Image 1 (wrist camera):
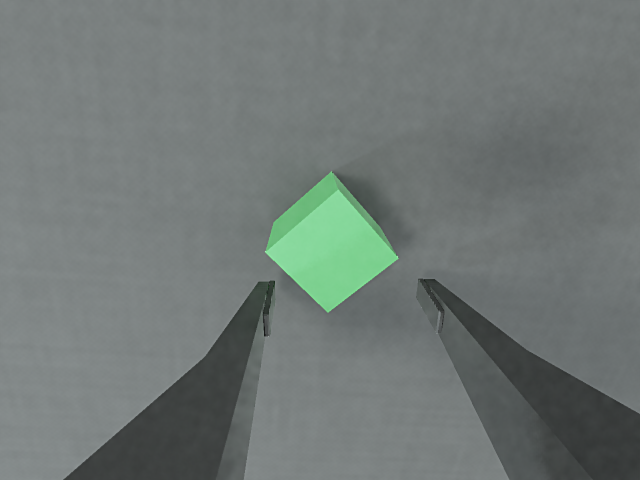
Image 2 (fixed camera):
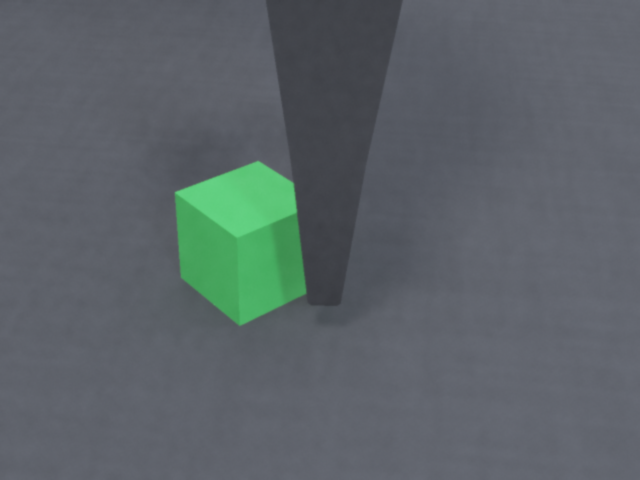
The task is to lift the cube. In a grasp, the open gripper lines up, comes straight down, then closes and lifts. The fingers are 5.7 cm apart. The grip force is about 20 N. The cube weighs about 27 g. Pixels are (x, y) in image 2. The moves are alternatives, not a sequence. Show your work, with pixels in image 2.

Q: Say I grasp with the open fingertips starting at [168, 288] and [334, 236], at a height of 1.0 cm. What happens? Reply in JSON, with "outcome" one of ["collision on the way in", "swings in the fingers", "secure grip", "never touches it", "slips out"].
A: Way in: clear.
The fingers overlap it by 2.1 cm from their tips.
Width at the pads: 3.2 cm
Once gripped, the pads press on it about 10° from head-on.
Weight: about 27 g
Center of mass: [249, 240], 0.3 cm horizontally from the middle of where it's gripped
The pads can hold that.
Answer: {"outcome": "secure grip"}

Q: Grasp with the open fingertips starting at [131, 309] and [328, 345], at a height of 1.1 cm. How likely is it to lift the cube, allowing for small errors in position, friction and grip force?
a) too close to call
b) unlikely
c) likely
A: Way in: clear.
Between the pads: nothing. They close 1.0 cm to the side of it.
Answer: b

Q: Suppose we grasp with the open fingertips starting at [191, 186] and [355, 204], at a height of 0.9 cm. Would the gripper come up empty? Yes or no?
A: Way in: clear.
Between the pads: nothing. They close 1.1 cm to the side of it.
Answer: Yes

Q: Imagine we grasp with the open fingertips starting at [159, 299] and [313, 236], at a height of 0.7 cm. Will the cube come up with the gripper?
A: Way in: clear.
The fingers overlap it by 2.4 cm from their tips.
Width at the pads: 3.0 cm
Once gripped, the pads press on it head-on.
Weight: about 27 g
Center of mass: [249, 240], 0.1 cm horizontally from the middle of where it's gripped
The pads can hold that.
Answer: Yes.

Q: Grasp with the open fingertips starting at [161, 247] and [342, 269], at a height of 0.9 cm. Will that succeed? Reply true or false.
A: Way in: clear.
The fingers overlap it by 2.2 cm from their tips.
Width at the pads: 4.3 cm
Once gripped, the pads press on it head-on.
Weight: about 27 g
Center of mass: [249, 240], 0.1 cm horizontally from the middle of where it's gripped
The pads can hold that.
Answer: true

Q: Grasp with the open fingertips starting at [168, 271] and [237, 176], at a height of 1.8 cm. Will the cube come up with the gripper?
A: Way in: clear.
The fingers overlap it by 1.3 cm from their tips.
They meet a corner or a slope.
That's too steep for friction to hold.
Answer: No.

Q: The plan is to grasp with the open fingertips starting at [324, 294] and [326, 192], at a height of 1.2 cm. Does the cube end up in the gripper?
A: Way in: clear.
The fingers overlap it by 1.9 cm from their tips.
They meet a corner or a slope.
That's too steep for friction to hold.
Answer: No.

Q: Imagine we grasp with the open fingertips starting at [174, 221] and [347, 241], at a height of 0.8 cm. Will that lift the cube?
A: Way in: clear.
The fingers overlap it by 2.3 cm from their tips.
They meet a corner or a slope.
That's too steep for friction to hold.
Answer: No
